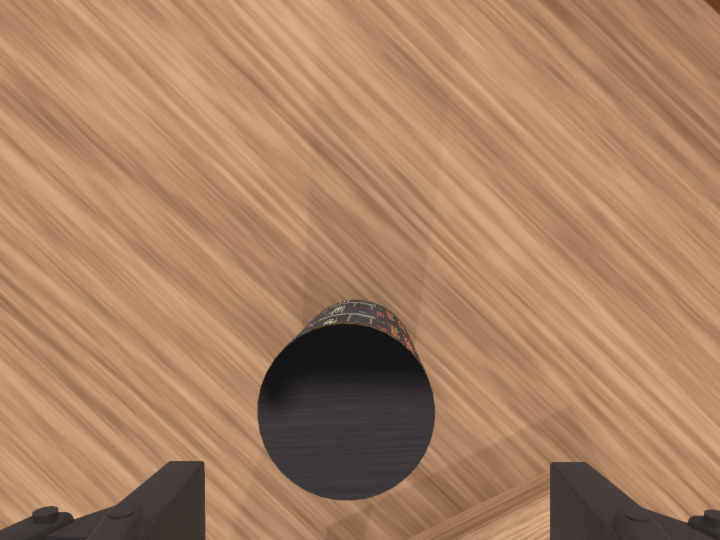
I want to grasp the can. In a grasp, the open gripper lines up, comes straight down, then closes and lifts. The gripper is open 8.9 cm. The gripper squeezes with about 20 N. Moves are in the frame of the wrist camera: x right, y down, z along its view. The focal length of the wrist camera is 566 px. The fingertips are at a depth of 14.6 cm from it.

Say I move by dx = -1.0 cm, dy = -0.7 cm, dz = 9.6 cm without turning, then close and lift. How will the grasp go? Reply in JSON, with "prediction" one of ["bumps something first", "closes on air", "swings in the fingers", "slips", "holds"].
{"prediction": "holds"}

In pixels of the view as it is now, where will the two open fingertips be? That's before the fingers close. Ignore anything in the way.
(242, 393) and (450, 393)

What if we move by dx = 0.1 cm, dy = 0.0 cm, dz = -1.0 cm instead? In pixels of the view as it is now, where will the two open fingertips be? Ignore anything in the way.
(196, 518) and (567, 520)

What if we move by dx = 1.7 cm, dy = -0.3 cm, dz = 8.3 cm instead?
(303, 410) and (523, 411)

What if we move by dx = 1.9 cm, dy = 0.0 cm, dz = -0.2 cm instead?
(277, 504) and (627, 505)

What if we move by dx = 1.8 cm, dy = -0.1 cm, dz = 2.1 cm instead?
(283, 468) and (586, 469)

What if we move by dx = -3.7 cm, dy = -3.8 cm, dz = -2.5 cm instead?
(0, 374) and (413, 374)

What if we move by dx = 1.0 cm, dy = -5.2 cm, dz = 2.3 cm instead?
(259, 295) and (558, 294)
